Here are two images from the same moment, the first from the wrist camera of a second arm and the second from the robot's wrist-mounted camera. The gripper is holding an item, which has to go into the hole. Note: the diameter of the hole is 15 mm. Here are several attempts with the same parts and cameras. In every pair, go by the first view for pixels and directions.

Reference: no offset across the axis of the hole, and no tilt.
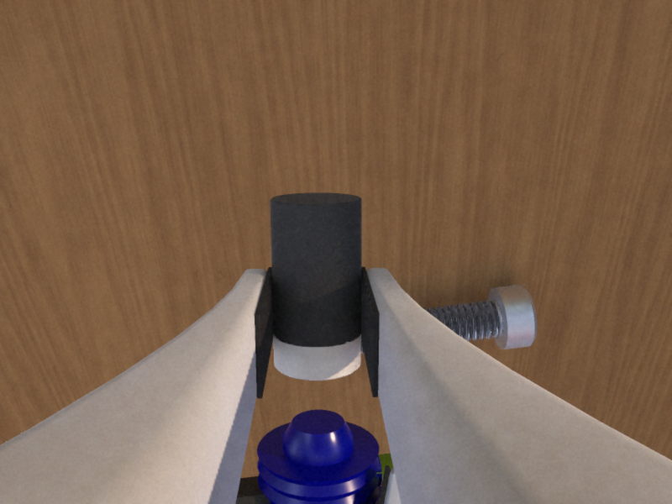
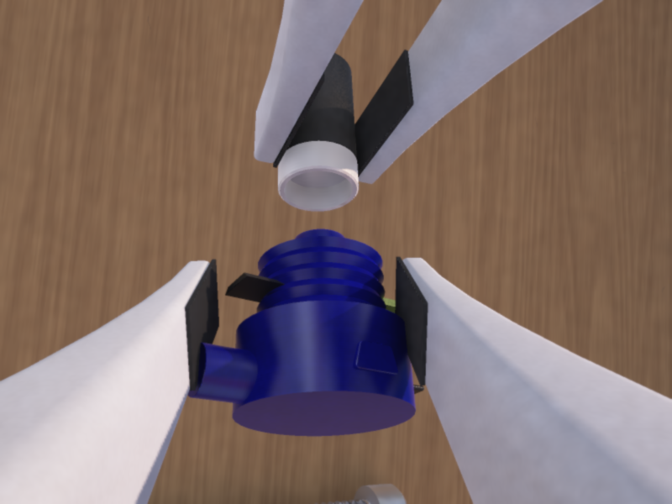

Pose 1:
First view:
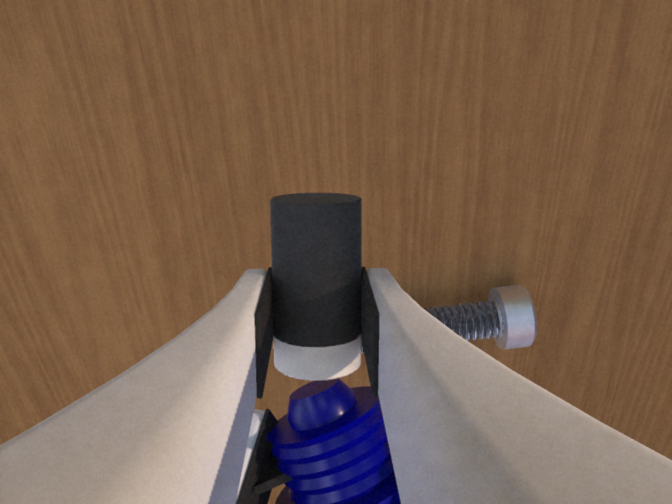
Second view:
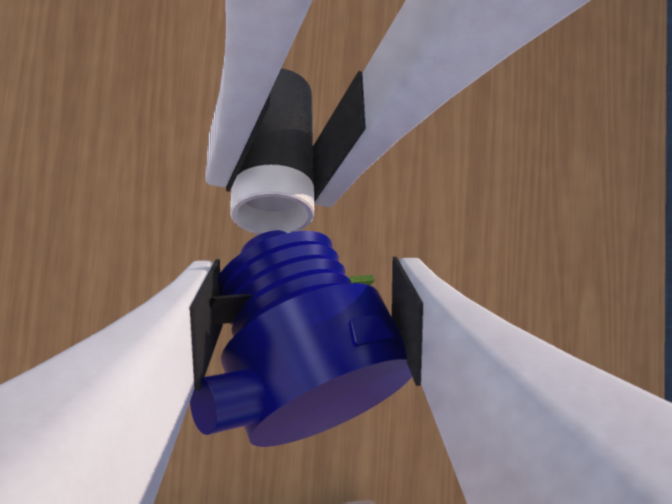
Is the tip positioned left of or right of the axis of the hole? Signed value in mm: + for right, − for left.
-0.8
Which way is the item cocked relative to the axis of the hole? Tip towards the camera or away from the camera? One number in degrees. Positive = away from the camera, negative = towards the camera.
9
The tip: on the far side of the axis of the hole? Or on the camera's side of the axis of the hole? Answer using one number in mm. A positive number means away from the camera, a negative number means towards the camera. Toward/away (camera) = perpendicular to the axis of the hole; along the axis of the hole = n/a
2.2
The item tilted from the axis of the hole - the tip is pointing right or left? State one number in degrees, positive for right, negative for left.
-20
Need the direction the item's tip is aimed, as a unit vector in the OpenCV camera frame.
[-0.35, -0.94, -0.06]
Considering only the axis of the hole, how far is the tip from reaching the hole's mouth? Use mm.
6.3 mm

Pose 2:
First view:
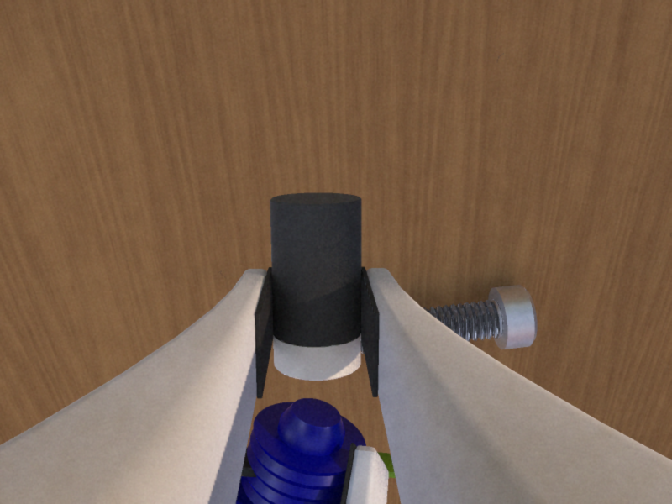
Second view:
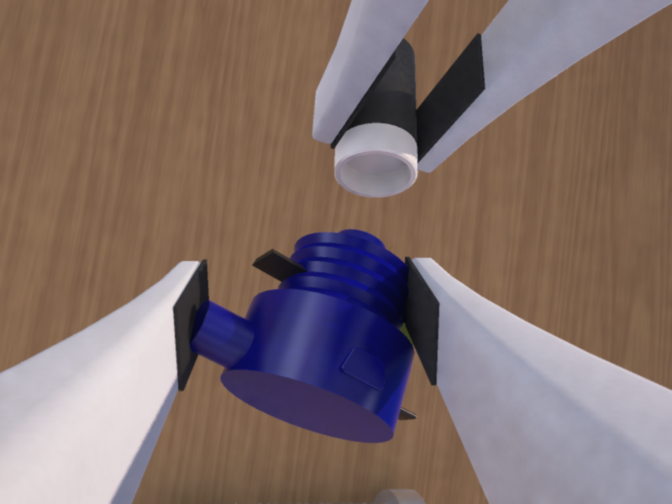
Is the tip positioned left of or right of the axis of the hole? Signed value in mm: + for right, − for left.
-0.4
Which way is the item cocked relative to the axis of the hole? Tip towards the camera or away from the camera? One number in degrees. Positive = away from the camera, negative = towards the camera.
-5
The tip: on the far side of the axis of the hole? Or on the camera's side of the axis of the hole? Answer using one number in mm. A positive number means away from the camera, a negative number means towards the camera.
6.1
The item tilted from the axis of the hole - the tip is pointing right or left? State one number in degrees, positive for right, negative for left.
14
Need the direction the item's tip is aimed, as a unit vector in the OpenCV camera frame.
[0.24, -0.93, -0.28]
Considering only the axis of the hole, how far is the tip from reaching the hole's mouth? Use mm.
13.8 mm

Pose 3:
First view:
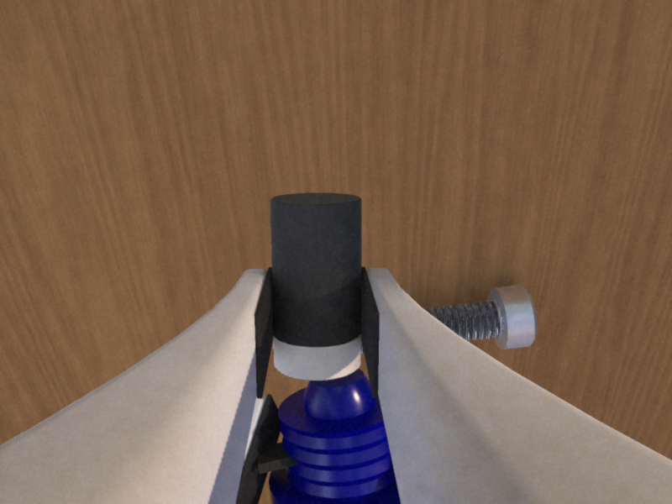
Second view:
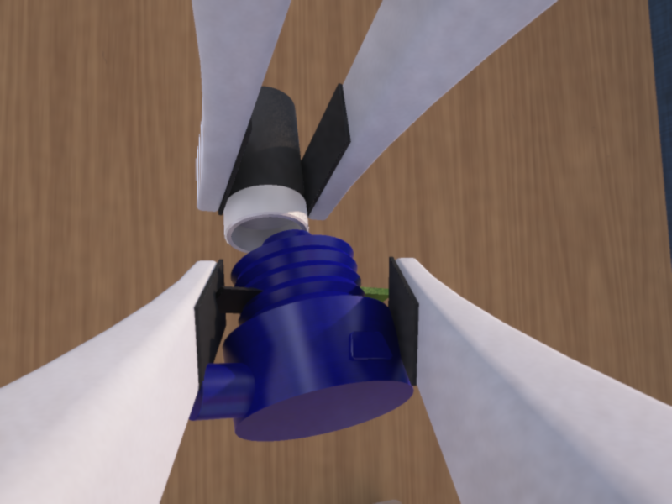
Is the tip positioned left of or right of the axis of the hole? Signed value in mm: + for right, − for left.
3.9
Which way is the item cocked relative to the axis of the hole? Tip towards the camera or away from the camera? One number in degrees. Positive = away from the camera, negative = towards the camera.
2
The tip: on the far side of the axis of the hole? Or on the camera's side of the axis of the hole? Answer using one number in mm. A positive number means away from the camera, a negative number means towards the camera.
-1.2
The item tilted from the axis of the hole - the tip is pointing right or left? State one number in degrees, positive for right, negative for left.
-6
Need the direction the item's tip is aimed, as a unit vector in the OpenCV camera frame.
[-0.11, -0.98, -0.17]
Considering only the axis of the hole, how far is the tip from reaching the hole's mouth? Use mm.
2.3 mm

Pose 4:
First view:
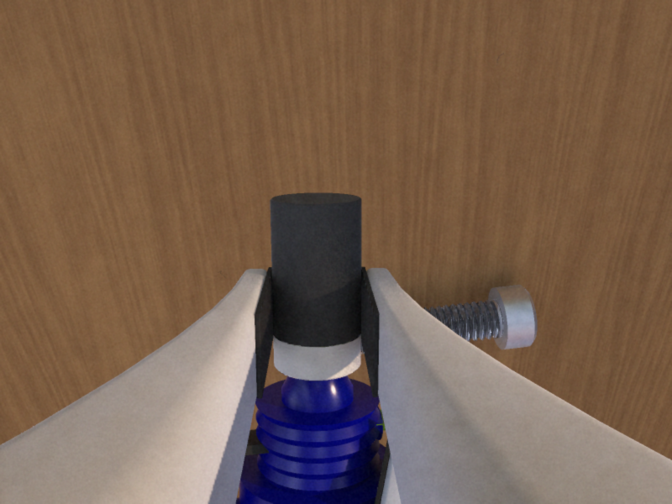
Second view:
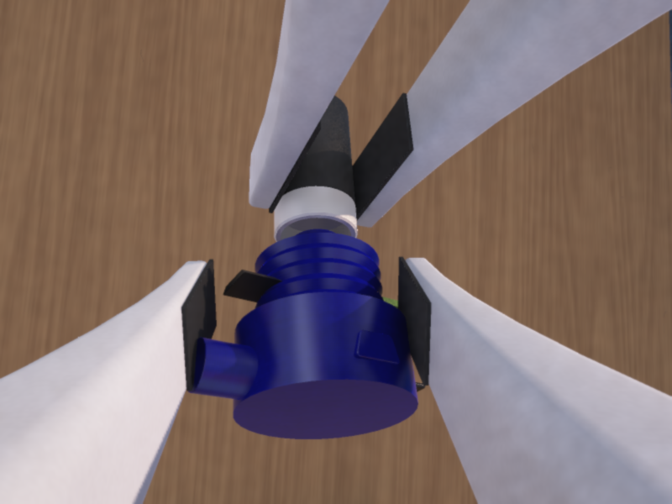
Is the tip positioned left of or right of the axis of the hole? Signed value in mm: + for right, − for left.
-0.1
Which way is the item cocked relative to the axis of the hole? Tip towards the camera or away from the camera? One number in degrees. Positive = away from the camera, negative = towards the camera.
2
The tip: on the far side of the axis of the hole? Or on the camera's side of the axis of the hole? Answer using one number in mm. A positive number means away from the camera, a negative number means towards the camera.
0.0
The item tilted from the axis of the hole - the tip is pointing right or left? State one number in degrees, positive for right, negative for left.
0
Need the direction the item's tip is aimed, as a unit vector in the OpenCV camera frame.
[-0.01, -0.99, -0.16]
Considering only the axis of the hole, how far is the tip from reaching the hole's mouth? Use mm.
1.6 mm
